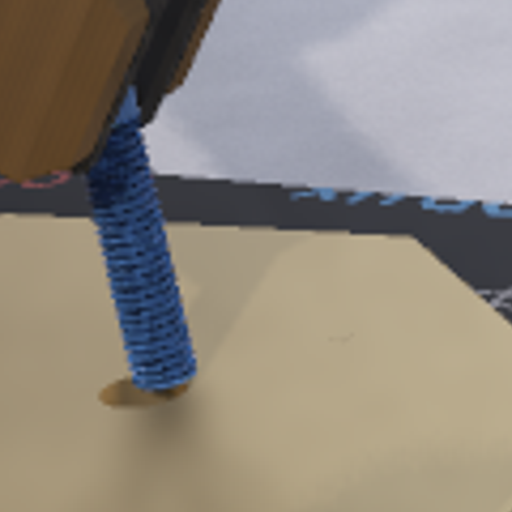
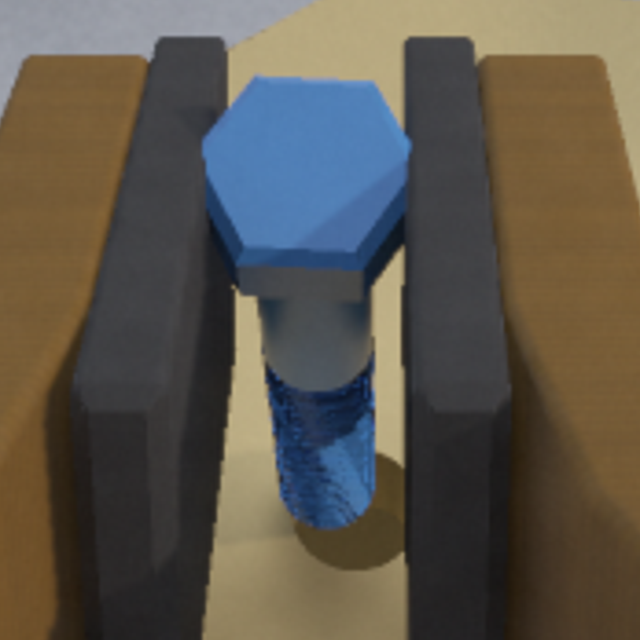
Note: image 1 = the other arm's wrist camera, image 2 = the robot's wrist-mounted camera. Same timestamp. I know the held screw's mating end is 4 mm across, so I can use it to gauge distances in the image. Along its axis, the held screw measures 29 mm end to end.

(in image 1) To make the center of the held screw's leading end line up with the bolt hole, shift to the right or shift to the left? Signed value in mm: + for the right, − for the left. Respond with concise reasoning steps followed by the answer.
Bottom at [165, 378], bolt hole at [143, 390]
Gap along the axis ≈ 0.3 mm
Pushed straight in, it lands at [166, 382]
Its miss has a component of 23.4 px to the right
Scale that way ≈ 17.18 px/mm
Offset = 23.4 / 17.18 = 1.4 mm
So: -1.4

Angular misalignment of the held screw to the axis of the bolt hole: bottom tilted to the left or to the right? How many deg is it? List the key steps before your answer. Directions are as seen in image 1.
Bottom at [165, 378]
10 mm back along its center line: [127, 214]
If it were straight, that would be at [138, 214]
The difference has a component of 10.9 px to the left
At about 17.73 px/mm, that's 10.9 / 17.73 = 0.6 mm
Its top leans asin(0.6 / 10) = 3° that way, so its bottom points to the right
So: Right, 3°

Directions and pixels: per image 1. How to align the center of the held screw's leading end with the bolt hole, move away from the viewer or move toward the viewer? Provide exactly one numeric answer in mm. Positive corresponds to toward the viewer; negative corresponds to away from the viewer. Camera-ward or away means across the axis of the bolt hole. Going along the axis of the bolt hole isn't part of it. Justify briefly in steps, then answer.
Image 1: bottom at [165, 378], bolt hole at [143, 390]
Image 2: bottom at [327, 484], bolt hole at [355, 508]
Let g be the gap along the axis, d the offset away from image 1's camera, and s the offset to the right in image 1
s ≈ 1.4 mm
In image 1 it looks 0.5 mm out along the axis: 0.93 g + 0.36 d = 0.5
In image 2 it looks -1.1 mm across the axis (right is positive): -0.91 d - 0.41 s = -1.1
Solving: g = 0.3 mm, d = 0.6 mm
So: +0.6

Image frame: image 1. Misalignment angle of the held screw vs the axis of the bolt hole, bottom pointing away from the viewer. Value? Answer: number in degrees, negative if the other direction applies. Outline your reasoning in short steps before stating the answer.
If it were straight, the held screw would be seen about 69° from end-on
It's seen about 71° from end-on
Its top leans 71 - 69 = 2° away from the viewer, so its bottom points toward the viewer
So: -2

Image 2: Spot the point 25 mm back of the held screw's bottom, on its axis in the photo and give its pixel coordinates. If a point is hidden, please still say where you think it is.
[310, 223]

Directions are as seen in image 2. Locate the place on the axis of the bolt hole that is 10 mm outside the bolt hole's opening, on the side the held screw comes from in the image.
[353, 406]

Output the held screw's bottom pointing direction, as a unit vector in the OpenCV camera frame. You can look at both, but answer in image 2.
[0.00, 0.49, 0.87]

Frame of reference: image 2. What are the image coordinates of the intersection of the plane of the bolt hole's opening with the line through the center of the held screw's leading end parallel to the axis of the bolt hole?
[327, 487]
